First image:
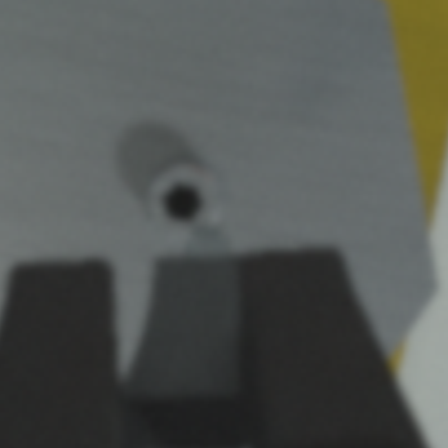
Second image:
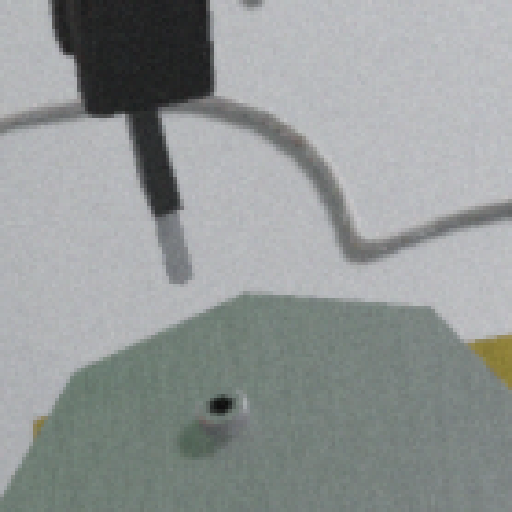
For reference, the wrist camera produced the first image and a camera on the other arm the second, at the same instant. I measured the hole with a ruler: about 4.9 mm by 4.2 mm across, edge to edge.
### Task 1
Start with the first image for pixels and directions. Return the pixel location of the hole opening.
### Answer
(182, 202)
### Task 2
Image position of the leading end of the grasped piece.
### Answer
(208, 241)
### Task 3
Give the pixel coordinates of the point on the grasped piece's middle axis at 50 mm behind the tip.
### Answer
(183, 401)
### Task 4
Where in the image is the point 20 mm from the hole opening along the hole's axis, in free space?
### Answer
(182, 237)
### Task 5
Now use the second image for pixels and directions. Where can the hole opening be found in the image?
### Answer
(221, 405)
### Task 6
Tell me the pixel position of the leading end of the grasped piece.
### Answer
(180, 276)
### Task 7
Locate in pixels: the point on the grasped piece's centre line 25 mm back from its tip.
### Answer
(148, 139)
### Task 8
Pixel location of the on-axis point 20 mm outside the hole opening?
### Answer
(193, 309)
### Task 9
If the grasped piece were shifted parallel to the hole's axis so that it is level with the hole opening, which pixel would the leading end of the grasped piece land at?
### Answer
(214, 396)
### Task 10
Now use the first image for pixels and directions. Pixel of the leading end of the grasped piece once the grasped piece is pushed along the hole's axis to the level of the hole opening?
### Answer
(206, 198)
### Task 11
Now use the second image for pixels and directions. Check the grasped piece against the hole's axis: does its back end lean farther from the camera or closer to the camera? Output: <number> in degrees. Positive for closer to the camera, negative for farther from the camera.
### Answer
3
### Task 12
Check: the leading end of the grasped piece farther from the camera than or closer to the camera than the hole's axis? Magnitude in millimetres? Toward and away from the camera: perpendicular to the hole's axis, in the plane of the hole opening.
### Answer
farther, 3 mm
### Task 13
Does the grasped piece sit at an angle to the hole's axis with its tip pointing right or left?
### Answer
left
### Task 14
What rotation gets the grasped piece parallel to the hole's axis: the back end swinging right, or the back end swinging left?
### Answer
left
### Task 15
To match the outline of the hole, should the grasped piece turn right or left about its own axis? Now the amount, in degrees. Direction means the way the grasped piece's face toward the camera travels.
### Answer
Can't tell exactly from this view: probably between 33 degrees left and 5 degrees left. I'd look again from closer, or from another side.
